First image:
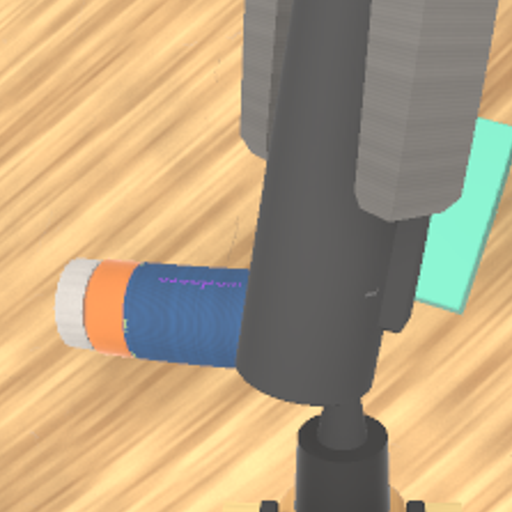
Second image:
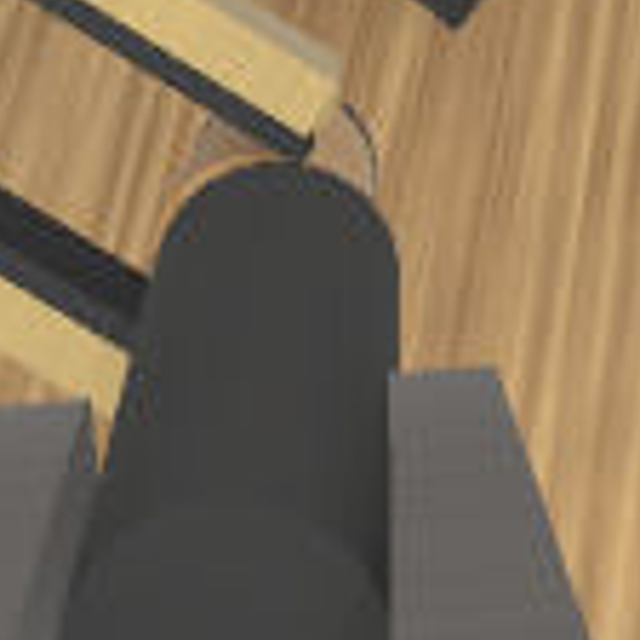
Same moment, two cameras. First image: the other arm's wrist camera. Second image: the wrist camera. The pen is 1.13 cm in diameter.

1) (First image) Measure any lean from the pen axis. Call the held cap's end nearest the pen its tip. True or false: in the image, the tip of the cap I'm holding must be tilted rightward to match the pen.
True
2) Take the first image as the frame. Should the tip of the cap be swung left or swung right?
It should be swung right.
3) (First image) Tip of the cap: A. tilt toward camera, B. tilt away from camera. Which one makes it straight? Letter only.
B
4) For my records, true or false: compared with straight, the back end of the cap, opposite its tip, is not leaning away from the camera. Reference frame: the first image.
False
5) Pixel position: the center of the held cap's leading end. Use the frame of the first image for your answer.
(303, 372)
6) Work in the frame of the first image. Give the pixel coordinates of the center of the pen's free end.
(342, 383)
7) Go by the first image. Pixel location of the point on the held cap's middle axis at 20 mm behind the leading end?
(333, 206)
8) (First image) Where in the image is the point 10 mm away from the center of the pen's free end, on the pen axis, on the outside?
(343, 307)
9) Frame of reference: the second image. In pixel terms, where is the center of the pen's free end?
(243, 330)
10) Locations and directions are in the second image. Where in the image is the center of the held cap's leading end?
(278, 276)
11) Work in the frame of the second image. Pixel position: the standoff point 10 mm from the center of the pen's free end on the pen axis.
(233, 371)
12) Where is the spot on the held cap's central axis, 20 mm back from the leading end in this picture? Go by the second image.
(257, 427)
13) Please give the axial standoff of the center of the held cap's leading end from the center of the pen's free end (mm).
1.5
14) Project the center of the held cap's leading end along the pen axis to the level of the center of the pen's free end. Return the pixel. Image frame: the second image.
(279, 270)
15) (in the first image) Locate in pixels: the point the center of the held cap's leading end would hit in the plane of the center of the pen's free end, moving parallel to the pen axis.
(304, 383)
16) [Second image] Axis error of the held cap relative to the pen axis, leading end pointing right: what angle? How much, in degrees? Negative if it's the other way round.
0.5
